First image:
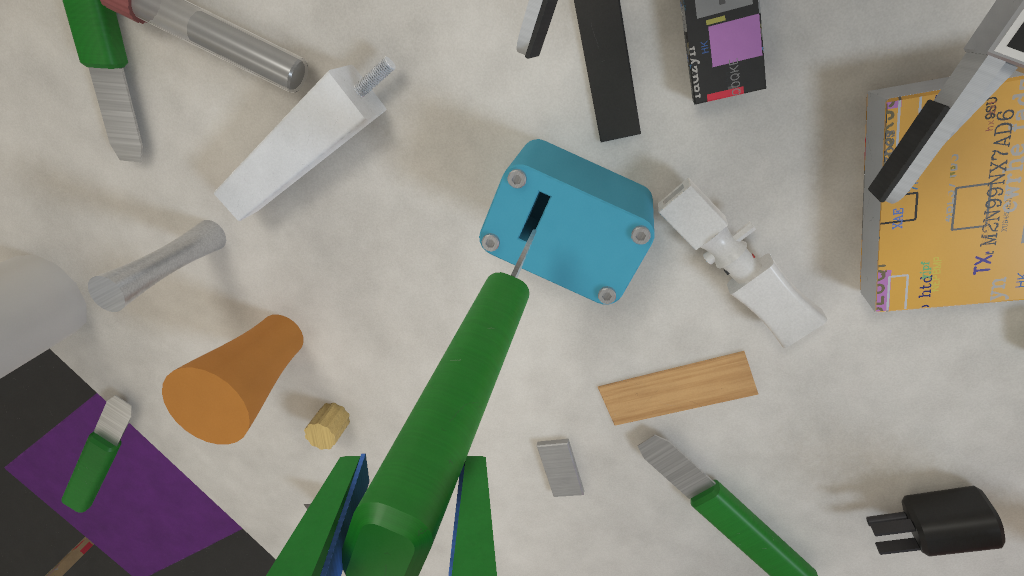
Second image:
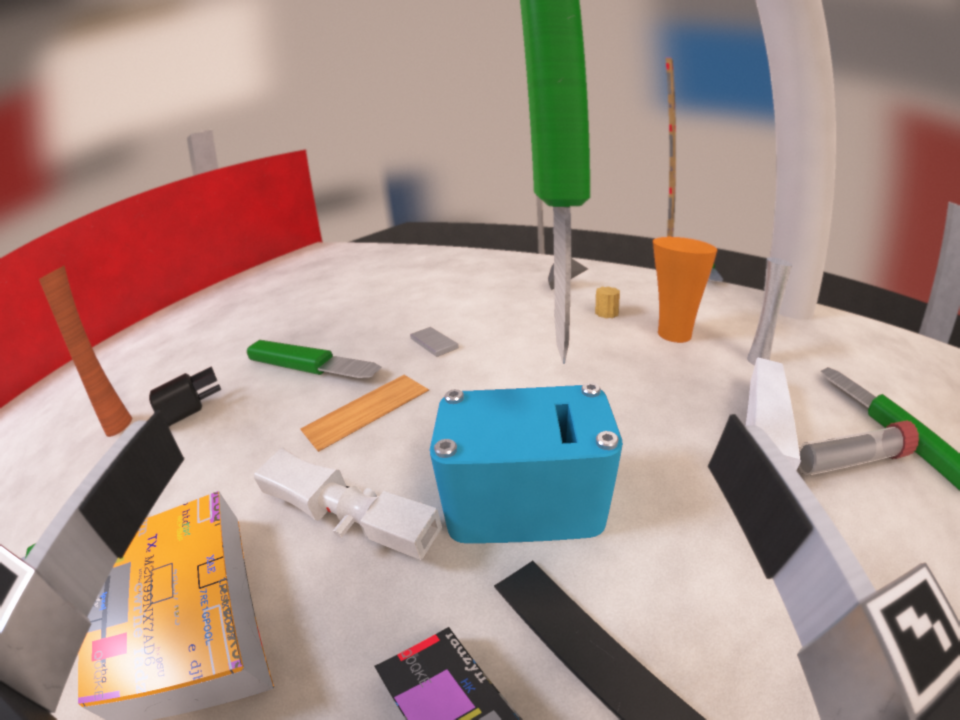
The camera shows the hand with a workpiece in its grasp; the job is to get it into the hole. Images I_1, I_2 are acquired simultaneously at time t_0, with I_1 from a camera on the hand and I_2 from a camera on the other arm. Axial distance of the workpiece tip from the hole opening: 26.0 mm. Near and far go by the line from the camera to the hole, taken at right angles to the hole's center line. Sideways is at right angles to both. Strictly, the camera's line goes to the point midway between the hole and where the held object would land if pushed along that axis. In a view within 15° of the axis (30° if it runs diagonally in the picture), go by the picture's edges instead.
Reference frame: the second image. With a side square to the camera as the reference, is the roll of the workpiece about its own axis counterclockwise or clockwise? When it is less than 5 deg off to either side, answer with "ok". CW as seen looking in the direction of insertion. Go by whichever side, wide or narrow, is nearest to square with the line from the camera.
Counterclockwise
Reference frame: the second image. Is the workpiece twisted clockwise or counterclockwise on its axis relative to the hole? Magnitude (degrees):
Counterclockwise, 2 deg
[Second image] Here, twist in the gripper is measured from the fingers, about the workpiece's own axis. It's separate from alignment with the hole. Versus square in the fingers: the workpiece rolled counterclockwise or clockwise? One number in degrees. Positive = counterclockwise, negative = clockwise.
-20
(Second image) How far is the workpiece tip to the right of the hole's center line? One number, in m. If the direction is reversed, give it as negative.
-0.0023
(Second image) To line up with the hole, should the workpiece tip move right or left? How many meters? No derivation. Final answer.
Right, 0.0023 m
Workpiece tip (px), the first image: [529, 244]
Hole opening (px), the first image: [534, 218]
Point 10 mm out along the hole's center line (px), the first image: [529, 227]
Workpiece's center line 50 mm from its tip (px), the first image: [496, 313]
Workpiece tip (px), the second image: [560, 353]
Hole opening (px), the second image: [565, 421]
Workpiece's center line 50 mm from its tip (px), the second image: [560, 174]
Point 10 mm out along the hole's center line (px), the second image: [566, 396]
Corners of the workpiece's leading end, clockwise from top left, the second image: [556, 344], [558, 344], [565, 363], [562, 364]
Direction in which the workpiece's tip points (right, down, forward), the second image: [0.08, 0.85, 0.52]
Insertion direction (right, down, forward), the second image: [0.09, 0.86, 0.51]
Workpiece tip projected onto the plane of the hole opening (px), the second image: [558, 424]
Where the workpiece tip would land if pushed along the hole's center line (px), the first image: [541, 218]
